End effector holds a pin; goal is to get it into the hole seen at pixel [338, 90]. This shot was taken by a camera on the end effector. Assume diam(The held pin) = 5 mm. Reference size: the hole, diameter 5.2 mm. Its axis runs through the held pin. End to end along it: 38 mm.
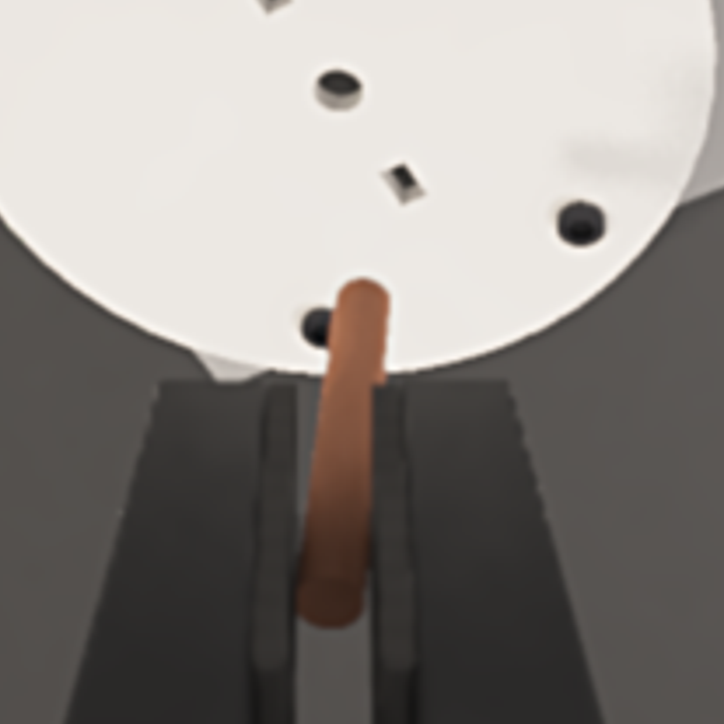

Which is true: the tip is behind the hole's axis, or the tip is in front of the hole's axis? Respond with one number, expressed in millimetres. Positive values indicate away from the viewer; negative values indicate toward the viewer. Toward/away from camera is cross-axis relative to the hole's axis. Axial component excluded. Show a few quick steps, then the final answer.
Tip at [363, 300], hole at [338, 90]
Gap along the axis ≈ 30.9 mm
Pushed straight in, it lands at [387, 102]
Its miss has a component of 4.4 px away from the viewer
Scale that way ≈ 8.4 px/mm
Offset = 4.4 / 8.4 = 0.5 mm
So: +0.5

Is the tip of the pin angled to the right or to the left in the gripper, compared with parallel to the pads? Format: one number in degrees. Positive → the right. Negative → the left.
+4

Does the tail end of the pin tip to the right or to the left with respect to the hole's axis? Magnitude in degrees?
0 degrees

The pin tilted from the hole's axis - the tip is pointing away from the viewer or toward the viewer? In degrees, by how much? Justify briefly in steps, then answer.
Tip at [363, 300]
30 mm back along its center line: [337, 527]
If it were straight, that would be at [331, 560]
The difference has a component of 32.0 px toward the viewer
At about 9.27 px/mm, that's 32.0 / 9.27 = 3.5 mm
Its tail end leans asin(3.5 / 30) = 7° that way, so its tip points away from the viewer
So: away, 7 degrees

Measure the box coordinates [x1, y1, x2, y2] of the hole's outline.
[312, 68, 364, 112]

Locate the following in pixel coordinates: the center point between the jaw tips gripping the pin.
[334, 512]

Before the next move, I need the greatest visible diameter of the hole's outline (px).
52 px

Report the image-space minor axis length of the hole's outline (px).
44 px
